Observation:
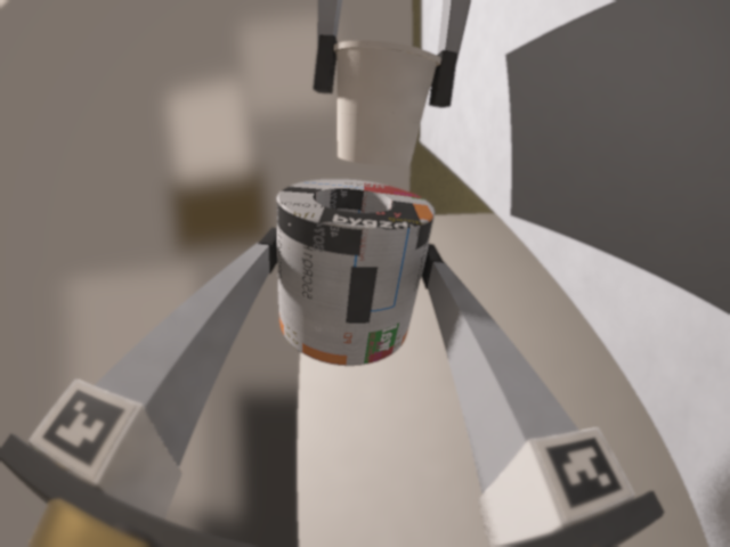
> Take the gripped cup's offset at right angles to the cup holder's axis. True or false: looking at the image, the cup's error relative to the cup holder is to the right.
True
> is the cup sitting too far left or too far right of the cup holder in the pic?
too far right
